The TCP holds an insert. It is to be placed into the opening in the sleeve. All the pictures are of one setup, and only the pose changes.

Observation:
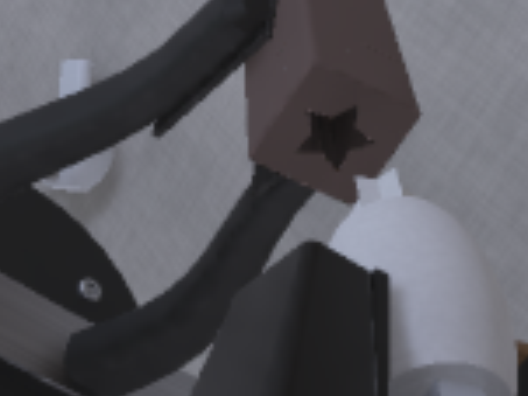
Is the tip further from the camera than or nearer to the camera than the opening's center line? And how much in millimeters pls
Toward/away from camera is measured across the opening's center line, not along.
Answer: 3.2 mm further
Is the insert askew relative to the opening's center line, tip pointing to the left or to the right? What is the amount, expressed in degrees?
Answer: 0.0°
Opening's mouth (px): (334, 137)
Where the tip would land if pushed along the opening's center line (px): (371, 153)

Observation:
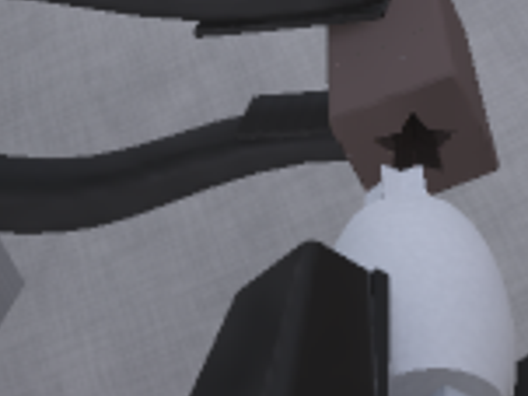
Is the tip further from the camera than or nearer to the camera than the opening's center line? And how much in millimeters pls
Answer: 1.9 mm further
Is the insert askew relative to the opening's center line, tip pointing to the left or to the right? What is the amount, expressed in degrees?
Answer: 0.0°
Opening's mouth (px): (415, 147)
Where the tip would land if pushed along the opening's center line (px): (396, 162)

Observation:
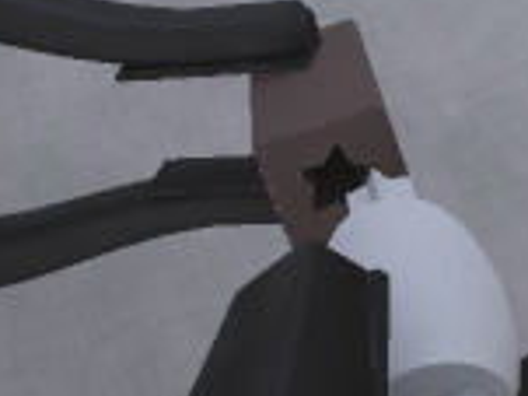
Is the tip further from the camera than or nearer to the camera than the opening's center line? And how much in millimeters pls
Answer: 1.5 mm further
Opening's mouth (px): (337, 181)
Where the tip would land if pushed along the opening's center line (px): (378, 184)

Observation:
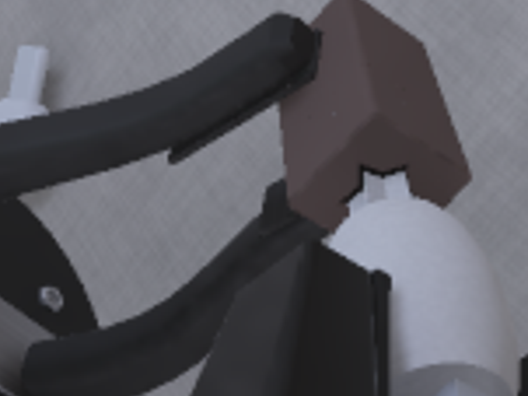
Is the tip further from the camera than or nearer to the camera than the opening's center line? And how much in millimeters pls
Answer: 0.0 mm
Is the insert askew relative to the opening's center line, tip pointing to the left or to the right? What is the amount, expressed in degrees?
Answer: 0.0°
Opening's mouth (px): (381, 192)
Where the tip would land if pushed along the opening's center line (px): (381, 192)

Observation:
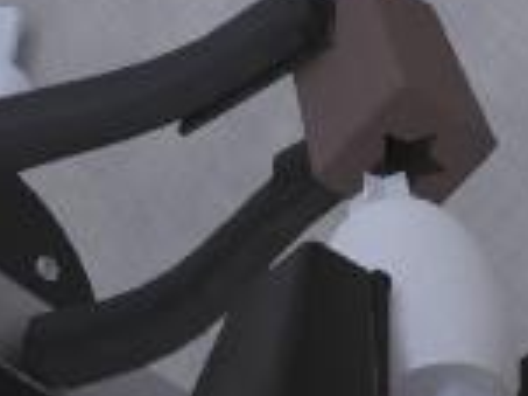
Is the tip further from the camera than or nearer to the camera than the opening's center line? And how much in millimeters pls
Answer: 2.9 mm further
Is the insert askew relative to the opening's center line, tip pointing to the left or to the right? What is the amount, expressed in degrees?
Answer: 1.7° right
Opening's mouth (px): (407, 162)
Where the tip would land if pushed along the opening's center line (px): (380, 191)

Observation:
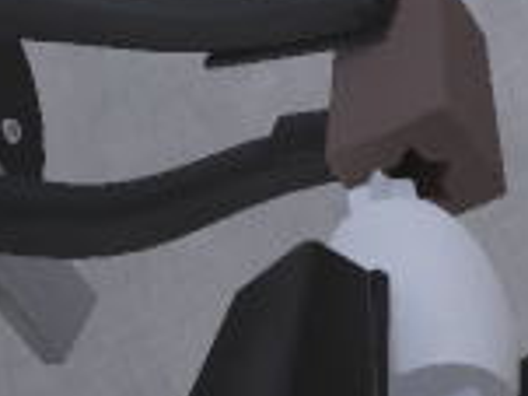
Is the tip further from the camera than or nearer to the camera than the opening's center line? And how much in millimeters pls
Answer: 1.5 mm further
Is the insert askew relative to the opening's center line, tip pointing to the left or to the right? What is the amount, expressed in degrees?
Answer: 7.9° left
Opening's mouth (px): (416, 178)
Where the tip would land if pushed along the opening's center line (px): (381, 189)
